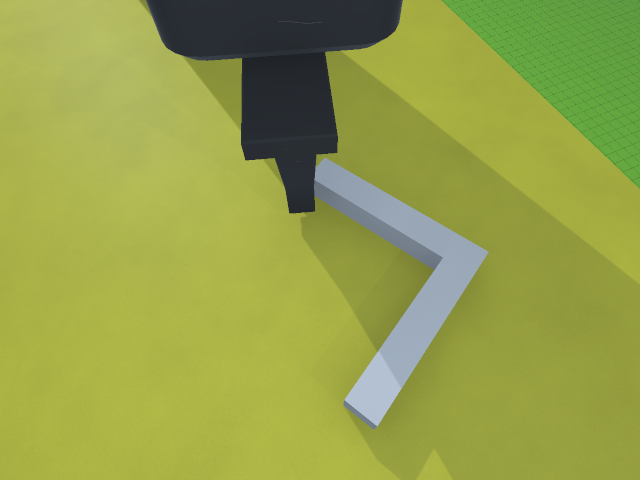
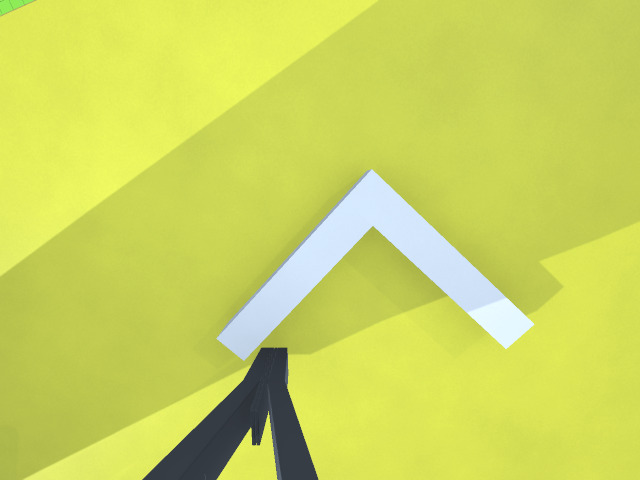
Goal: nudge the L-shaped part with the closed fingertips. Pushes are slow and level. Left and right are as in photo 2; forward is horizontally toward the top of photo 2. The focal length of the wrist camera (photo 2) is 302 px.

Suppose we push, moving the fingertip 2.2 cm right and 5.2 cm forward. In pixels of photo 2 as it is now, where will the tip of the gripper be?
(324, 245)

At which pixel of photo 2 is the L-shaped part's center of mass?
(369, 268)

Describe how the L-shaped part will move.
It slides, and turns clockwise by about 25° (seen from above).

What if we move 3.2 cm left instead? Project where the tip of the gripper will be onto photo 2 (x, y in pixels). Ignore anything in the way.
(202, 359)

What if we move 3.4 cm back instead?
(276, 429)

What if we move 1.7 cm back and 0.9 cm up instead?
(272, 410)

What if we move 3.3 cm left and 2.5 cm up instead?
(172, 400)
